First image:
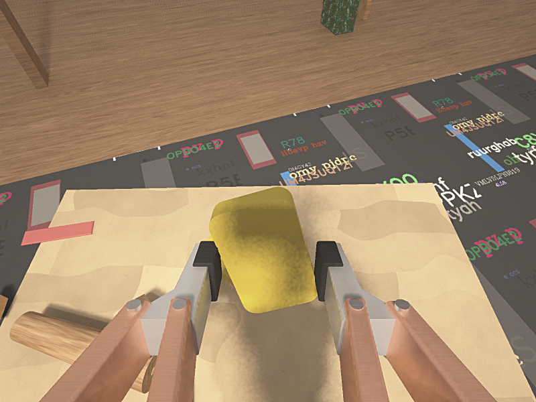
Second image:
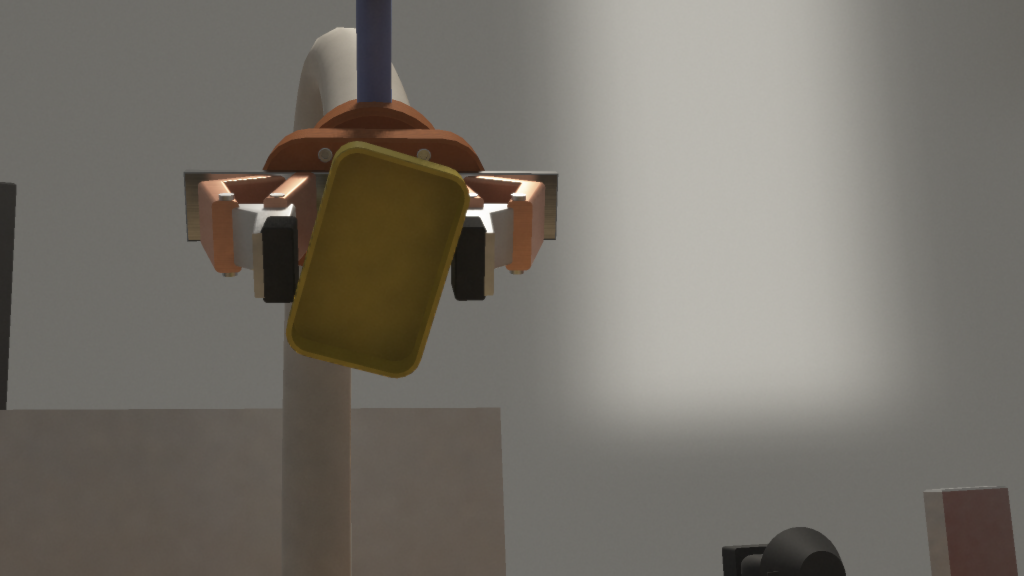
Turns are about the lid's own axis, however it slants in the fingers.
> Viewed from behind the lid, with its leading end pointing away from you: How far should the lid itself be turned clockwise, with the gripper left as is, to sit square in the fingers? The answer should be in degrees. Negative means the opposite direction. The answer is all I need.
16
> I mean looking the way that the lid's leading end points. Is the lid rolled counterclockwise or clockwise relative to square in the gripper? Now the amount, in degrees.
16 degrees counterclockwise
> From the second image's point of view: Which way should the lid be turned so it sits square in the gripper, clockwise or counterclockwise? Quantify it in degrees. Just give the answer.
16 degrees counterclockwise
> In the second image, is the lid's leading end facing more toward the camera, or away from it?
toward
